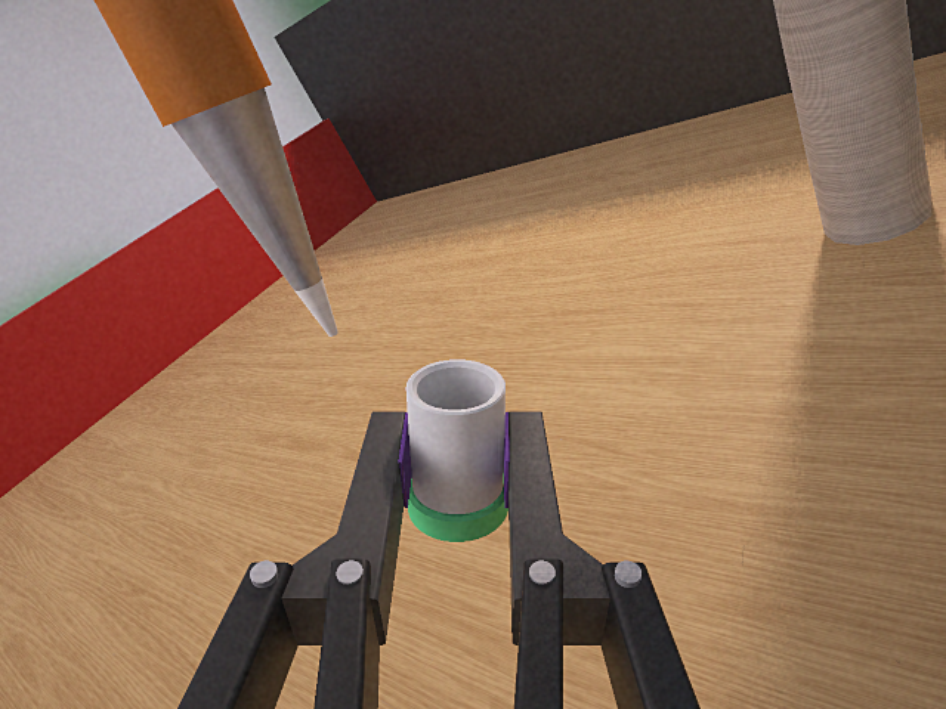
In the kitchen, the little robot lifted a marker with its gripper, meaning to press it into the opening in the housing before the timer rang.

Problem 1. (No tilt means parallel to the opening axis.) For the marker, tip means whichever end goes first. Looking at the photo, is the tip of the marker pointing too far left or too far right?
It's pointing too far right.
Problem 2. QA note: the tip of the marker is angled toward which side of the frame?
Right
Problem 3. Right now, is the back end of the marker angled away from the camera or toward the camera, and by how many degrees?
Away from the camera, 6 degrees
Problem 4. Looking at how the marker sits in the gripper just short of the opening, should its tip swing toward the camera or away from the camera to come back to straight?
Its tip should swing 6° away from the camera.
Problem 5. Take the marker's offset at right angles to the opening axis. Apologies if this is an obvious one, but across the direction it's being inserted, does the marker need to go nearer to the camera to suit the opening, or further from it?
further
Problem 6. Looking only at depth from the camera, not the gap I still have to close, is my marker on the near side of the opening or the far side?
It's on the near side.
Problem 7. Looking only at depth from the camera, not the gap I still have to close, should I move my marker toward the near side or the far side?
Toward the far side.
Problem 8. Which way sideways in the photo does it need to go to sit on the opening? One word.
right
